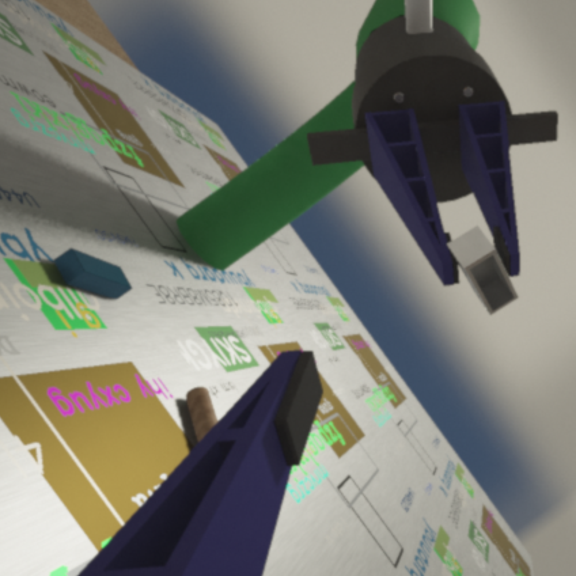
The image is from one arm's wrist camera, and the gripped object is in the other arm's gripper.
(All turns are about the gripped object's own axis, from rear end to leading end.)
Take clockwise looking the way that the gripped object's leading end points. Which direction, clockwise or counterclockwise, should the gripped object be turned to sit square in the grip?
counterclockwise
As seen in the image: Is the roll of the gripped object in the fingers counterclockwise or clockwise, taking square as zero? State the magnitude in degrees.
20.0° counterclockwise
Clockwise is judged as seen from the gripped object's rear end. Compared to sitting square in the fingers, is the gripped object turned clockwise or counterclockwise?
clockwise
